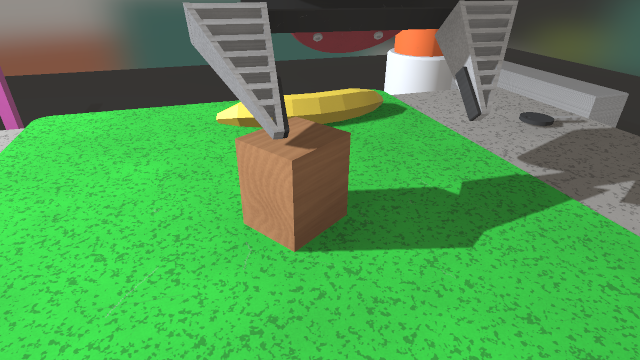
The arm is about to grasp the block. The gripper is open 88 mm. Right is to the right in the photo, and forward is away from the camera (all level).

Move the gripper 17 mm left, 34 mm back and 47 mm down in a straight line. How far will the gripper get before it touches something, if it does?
About 4 mm
